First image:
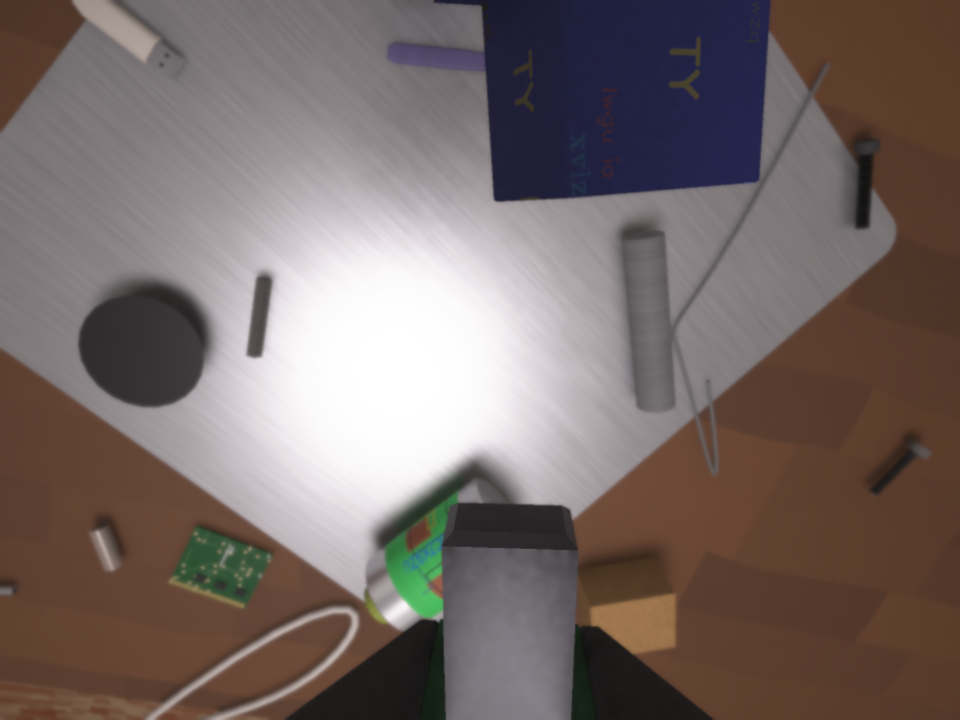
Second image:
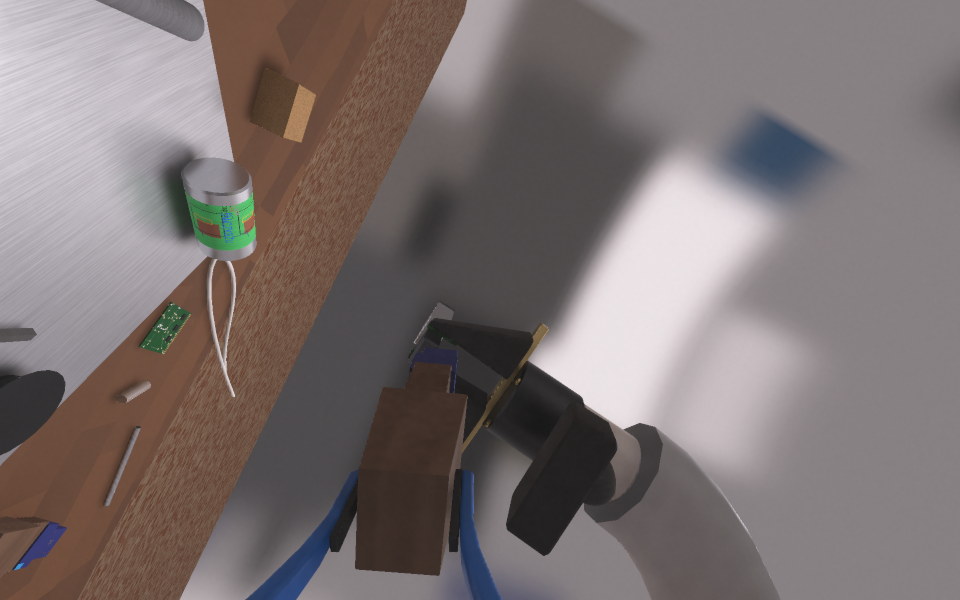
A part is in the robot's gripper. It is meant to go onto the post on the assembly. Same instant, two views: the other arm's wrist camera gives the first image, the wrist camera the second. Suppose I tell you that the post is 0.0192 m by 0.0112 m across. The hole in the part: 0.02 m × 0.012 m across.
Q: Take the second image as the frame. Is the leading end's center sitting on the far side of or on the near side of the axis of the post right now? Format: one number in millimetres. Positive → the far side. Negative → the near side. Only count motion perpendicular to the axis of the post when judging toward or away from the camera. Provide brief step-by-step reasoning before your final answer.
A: The second image: leading end at [439, 372], post at [423, 354]
The first image: leading end at [621, 192], post at [509, 517]
Let g be the gap along the axis, d the offset away from the second image's camera, and s the offset to the right in the second image
s ≈ 11.4 mm
In the second image it looks 4.8 mm out along the axis: 0.32 g + 0.94 d - 0.07 s = 4.8
In the first image it looks 35.2 mm out along the axis: 0.86 g - 0.12 d - 0.5 s = 35.2
Solving: g = 46.2 mm, d = -9.8 mm
=> -9.8
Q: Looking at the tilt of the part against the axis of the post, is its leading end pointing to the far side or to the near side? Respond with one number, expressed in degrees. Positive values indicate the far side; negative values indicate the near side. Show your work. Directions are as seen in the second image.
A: Leading end at [439, 372]
50 mm back along its center line: [424, 428]
If it were straight, that would be at [426, 420]
The difference has a component of 8.8 px to the far side
At about 2.62 px/mm, that's 8.8 / 2.62 = 3.4 mm
Its back end leans asin(3.4 / 50) = 4° that way, so its leading end points to the near side
=> -4
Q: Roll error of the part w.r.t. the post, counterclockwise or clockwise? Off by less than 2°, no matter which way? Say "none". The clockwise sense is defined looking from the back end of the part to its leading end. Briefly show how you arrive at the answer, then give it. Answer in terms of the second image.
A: Across its leading end, its midline runs from [422, 370] to [455, 373]
Matched to the post, that would run from [424, 363] to [453, 380]
So it's rolled about 28° counterclockwise
=> counterclockwise
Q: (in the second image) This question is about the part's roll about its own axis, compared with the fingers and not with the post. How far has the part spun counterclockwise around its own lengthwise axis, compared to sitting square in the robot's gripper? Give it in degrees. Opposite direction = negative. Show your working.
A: Across its leading end, its midline runs from [422, 370] to [455, 373]
Square in the fingers, that would run from [422, 372] to [455, 372]
So it's rolled about 5° clockwise
=> -5
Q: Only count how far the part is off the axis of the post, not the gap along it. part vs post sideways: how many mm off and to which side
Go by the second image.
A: 11.4 mm, right
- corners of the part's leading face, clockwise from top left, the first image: [489, 202], [656, 188], [764, 182], [569, 198]
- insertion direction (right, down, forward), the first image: [0.01, 0.97, 0.26]
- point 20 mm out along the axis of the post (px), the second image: [418, 365]
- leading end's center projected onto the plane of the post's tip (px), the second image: [445, 346]
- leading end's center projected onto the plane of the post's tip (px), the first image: [600, 554]
